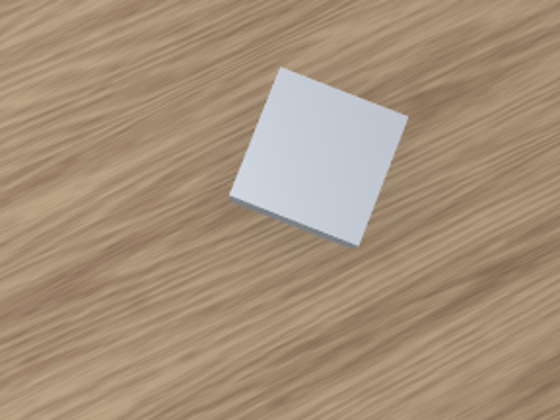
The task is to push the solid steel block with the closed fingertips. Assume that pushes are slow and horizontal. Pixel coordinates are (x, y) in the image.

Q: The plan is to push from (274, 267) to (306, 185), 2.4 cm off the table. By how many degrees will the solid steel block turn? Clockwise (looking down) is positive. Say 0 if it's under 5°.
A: 0
